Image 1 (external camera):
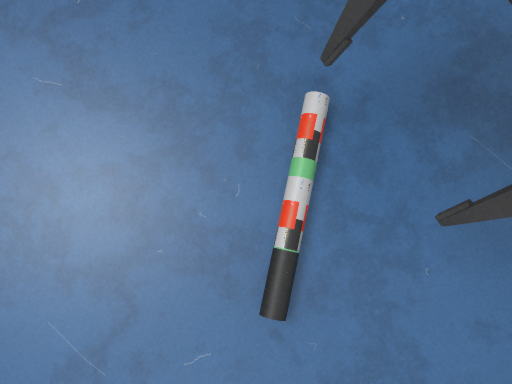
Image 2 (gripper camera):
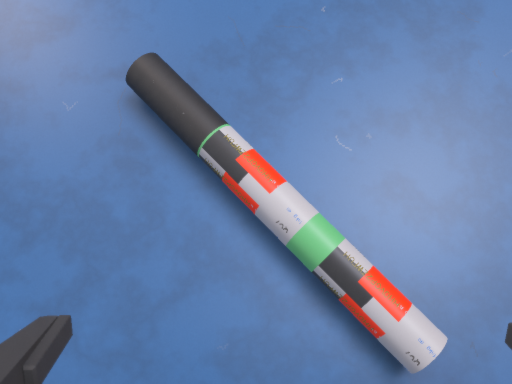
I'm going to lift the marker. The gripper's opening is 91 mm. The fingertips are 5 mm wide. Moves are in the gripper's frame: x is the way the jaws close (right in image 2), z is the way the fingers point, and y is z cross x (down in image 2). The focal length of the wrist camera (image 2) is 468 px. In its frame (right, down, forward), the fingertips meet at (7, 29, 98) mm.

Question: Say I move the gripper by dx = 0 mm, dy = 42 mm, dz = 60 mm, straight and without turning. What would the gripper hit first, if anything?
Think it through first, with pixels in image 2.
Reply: Path of the gripper's tip: (291, 328) to (271, 337)
Height above the table: 60 mm to -14 mm
After 43 mm, a finger hits the marker at (429, 343).
Answer: The marker

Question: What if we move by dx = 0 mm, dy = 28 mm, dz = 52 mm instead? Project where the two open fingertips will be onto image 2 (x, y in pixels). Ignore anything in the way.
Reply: (136, 312) and (409, 317)
